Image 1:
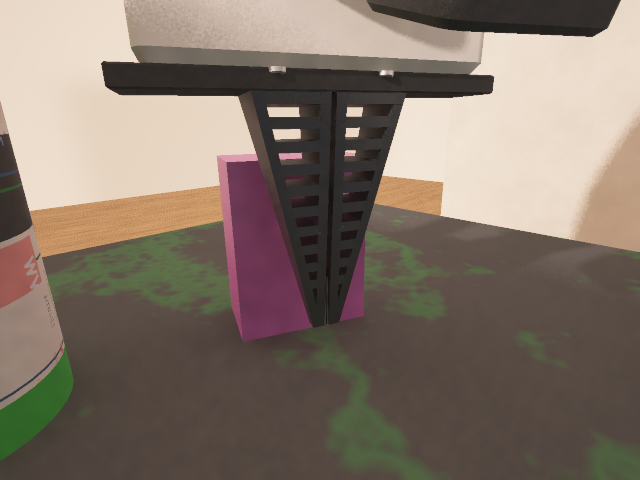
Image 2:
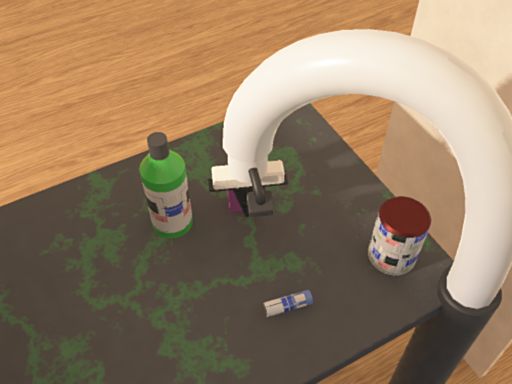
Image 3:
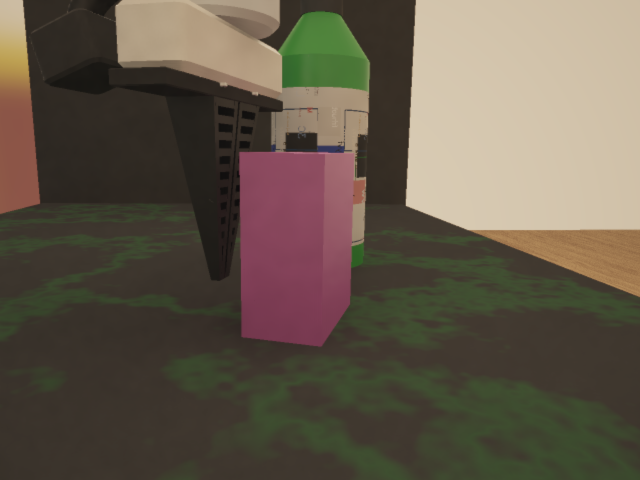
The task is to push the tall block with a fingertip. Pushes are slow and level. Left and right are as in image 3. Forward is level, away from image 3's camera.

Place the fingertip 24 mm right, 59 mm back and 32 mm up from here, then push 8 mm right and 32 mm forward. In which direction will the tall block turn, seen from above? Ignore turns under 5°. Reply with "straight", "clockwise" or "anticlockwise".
straight
